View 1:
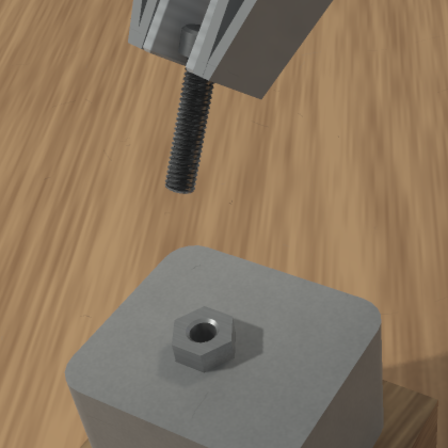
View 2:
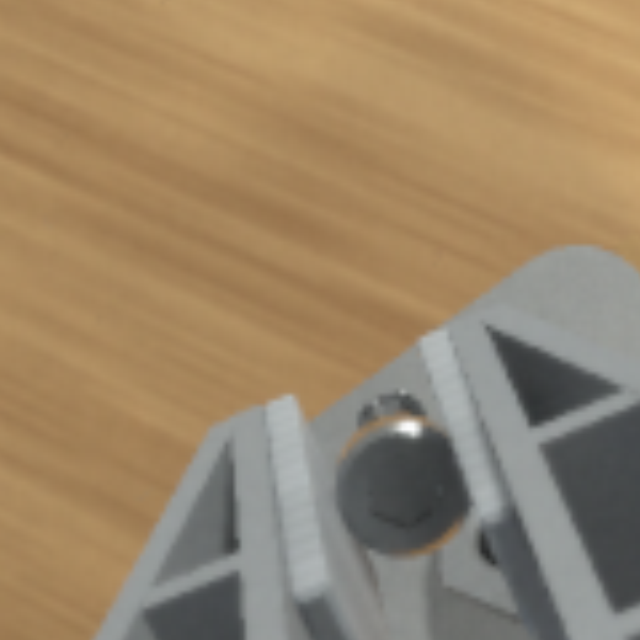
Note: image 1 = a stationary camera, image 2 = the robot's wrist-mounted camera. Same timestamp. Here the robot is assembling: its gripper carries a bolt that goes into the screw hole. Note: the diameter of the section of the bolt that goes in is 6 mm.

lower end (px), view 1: (179, 188)
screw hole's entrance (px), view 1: (202, 330)
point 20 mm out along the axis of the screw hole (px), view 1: (188, 266)
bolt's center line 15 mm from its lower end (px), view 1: (192, 114)
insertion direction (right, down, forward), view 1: [0.07, 0.72, 0.69]
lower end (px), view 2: (394, 427)
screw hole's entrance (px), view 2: (507, 536)
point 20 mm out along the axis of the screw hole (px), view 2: (481, 487)
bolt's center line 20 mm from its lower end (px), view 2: (400, 466)
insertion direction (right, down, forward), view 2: [0.27, 0.24, 0.93]
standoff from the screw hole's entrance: 0.043 m
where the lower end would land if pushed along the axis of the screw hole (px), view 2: (466, 543)
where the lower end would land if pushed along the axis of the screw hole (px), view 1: (211, 340)
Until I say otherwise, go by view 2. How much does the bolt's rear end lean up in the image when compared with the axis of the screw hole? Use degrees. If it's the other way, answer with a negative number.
-24
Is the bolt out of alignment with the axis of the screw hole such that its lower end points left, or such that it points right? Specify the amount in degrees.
9° left
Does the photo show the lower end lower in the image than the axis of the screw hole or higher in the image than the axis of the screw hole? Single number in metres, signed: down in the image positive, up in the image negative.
0.000
